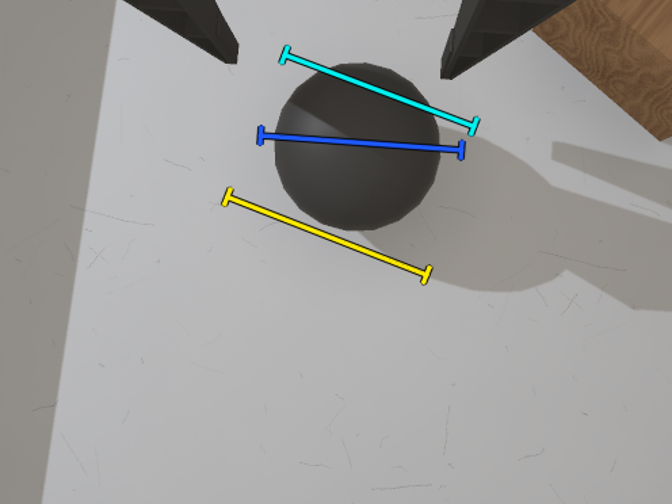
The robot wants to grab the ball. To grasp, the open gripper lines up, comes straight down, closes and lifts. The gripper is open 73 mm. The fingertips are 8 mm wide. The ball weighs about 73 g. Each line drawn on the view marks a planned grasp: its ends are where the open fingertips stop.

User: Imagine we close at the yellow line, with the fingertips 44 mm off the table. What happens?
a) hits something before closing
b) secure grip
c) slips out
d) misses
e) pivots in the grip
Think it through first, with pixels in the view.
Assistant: Open fingertips: (227, 196) and (426, 274)
Way in: clear.
Between the pads: nothing. They close 4 mm to the side of it.
Answer: d
